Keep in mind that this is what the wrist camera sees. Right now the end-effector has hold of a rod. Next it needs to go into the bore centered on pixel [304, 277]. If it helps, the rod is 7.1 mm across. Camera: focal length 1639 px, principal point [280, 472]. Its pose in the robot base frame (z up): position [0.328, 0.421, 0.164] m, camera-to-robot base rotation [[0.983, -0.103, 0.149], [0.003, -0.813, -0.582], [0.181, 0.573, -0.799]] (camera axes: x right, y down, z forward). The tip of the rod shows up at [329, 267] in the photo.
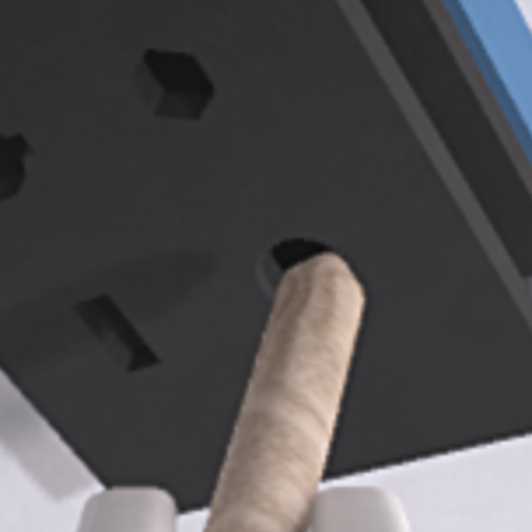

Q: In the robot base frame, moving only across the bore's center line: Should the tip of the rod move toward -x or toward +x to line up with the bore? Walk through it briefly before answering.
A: Move to the right ≈ -1.8 mm, along [0.91, -0.24, 0.33]
Move away from the viewer ≈ 11.5 mm, along [-0.14, -0.94, -0.30]
x: -1.8 × 0.91 + 11.5 × -0.14 = -3.2 mm
Answer: -x
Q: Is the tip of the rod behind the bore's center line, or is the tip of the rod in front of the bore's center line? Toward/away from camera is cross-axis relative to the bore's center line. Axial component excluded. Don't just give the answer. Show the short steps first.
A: Tip at [329, 267], bore at [304, 277]
Gap along the axis ≈ 10.1 mm
Pushed straight in, it lands at [351, 192]
Its miss has a component of 94.4 px toward the viewer
Scale that way ≈ 8.23 px/mm
Offset = 94.4 / 8.23 = 11.5 mm
Answer: In front
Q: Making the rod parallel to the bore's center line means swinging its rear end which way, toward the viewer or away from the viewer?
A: Away
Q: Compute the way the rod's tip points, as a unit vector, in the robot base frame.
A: [0.35, 0.12, -0.93]
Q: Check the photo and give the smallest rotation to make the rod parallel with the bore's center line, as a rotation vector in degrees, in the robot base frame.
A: [6, -2, 2]
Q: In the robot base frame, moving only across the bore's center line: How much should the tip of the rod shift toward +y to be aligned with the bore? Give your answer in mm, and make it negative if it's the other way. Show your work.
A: Move to the right ≈ -1.8 mm, along [0.91, -0.24, 0.33]
Move away from the viewer ≈ 11.5 mm, along [-0.14, -0.94, -0.30]
y: -1.8 × -0.24 + 11.5 × -0.94 = -10.4 mm
Answer: -10.4
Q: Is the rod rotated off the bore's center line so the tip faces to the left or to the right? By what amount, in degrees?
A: 0 degrees
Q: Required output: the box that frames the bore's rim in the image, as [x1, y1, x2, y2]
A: [261, 242, 348, 310]
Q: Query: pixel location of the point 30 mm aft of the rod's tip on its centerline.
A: [262, 508]
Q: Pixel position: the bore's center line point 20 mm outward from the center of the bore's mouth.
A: [257, 430]
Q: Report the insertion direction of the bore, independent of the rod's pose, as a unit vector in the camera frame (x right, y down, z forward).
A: [0.21, -0.74, 0.64]
